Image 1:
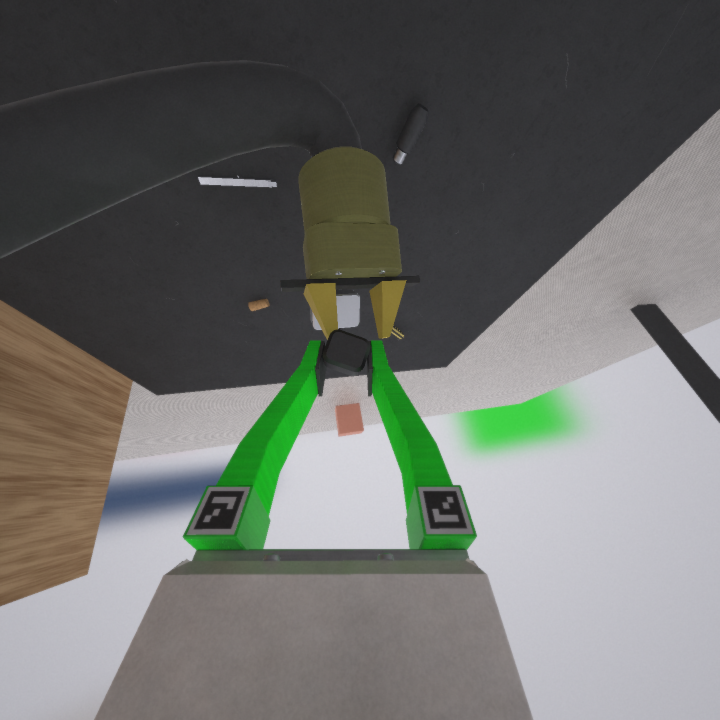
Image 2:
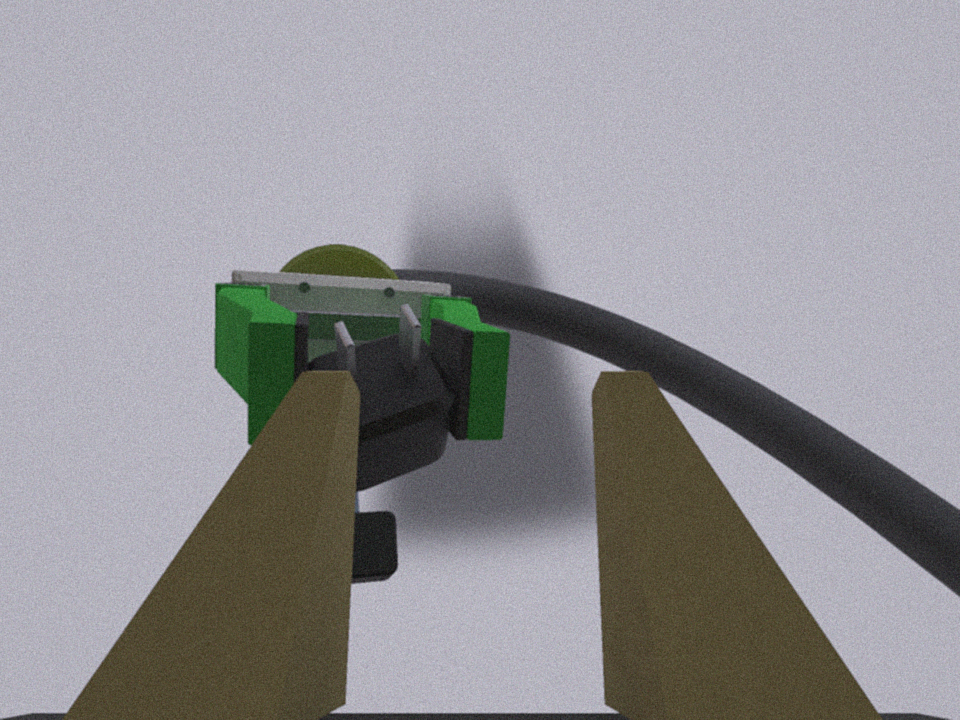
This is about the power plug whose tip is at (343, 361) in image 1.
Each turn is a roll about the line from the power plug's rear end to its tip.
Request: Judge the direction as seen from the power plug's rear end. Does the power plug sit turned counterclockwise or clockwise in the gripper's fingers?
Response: Clockwise

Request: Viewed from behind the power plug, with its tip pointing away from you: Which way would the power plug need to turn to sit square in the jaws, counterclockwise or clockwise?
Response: Counterclockwise

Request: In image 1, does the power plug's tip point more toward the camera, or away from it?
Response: Away
